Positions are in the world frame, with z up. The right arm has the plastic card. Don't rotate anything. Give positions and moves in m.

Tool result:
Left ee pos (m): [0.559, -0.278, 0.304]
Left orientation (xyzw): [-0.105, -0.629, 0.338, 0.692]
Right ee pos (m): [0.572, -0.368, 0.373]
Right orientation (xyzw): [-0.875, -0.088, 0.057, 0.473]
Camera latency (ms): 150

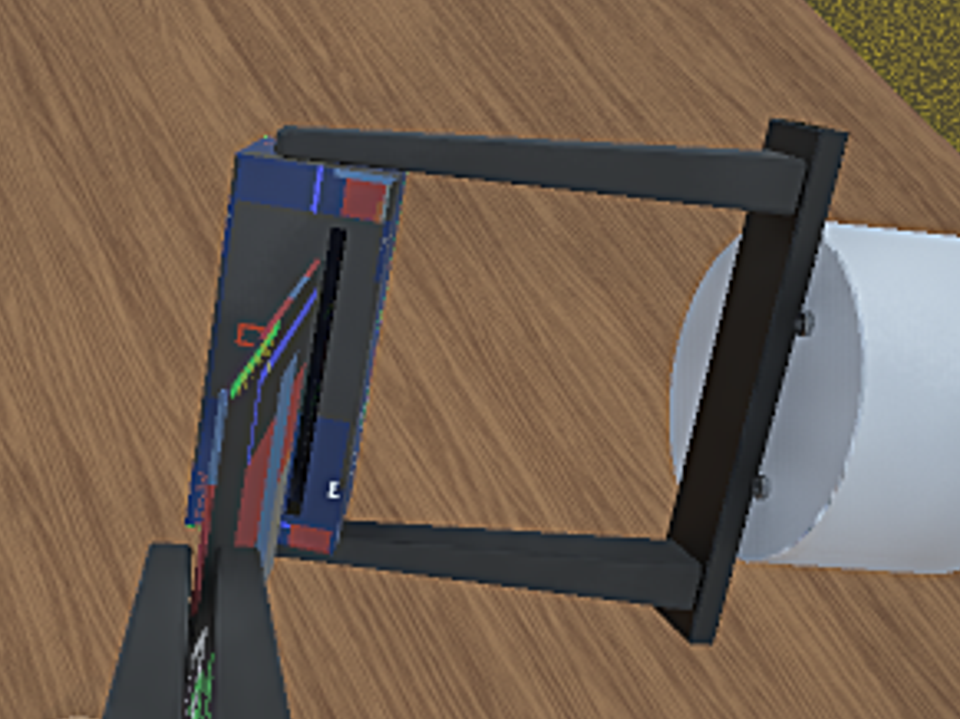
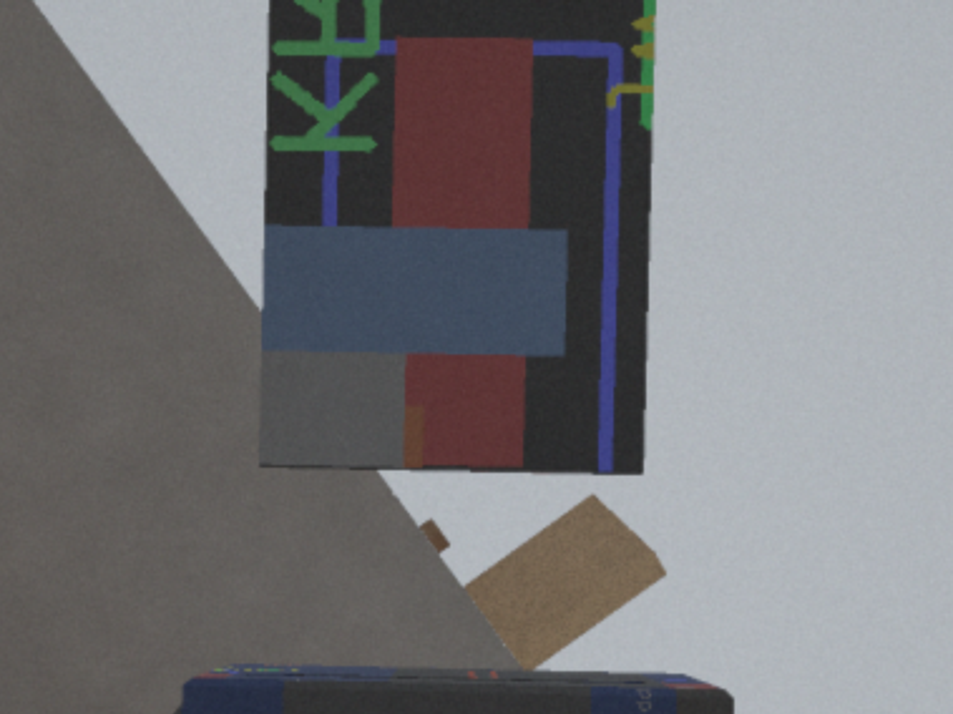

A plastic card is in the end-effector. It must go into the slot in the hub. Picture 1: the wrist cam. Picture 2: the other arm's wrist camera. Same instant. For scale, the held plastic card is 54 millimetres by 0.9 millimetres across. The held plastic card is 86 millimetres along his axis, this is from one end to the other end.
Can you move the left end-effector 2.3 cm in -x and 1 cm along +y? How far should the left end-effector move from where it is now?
[-0.023, 0.010, 0.000]

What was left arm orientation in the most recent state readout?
[-0.105, -0.629, 0.338, 0.692]
